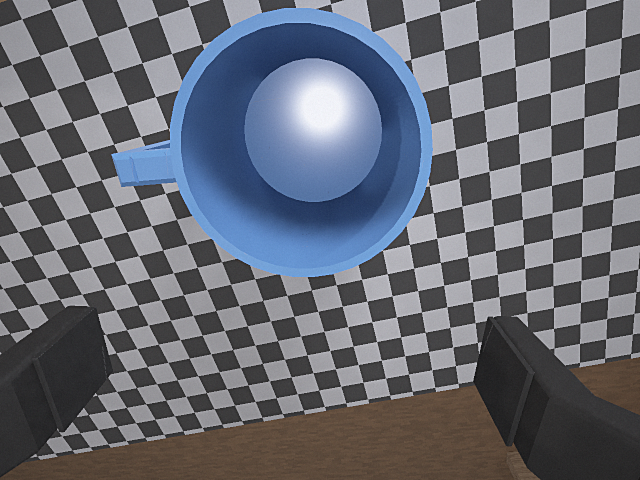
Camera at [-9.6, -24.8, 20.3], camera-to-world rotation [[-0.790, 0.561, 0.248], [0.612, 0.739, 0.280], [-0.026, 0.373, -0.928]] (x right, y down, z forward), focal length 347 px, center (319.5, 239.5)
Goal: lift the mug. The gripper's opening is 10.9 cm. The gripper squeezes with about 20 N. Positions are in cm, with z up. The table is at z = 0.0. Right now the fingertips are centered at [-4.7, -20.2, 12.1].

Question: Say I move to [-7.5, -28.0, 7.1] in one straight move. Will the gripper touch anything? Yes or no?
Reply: Yes

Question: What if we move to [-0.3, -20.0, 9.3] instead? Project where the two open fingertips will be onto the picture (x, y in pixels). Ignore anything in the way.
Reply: [81, 353] and [352, 360]

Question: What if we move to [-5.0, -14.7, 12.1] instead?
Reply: [240, 444] and [568, 454]

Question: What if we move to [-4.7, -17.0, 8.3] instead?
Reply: [219, 332] and [480, 339]
